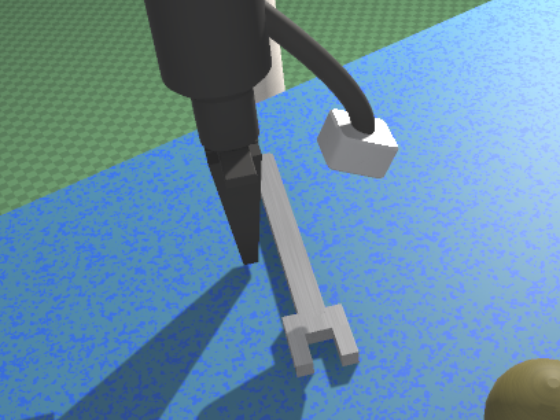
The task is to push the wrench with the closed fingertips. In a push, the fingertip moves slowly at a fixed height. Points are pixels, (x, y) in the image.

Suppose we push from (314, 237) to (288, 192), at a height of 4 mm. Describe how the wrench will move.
It slides along with almost no turn.
